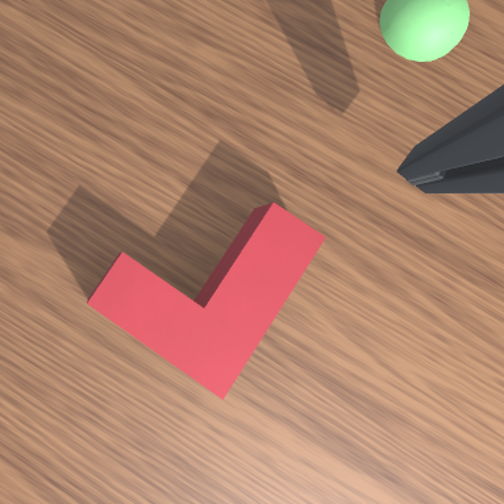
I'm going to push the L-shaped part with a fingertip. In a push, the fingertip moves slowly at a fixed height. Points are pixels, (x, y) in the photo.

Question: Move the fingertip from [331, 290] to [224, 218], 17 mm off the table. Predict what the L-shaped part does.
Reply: It slides, and turns counterclockwise by about 45° (seen from above).
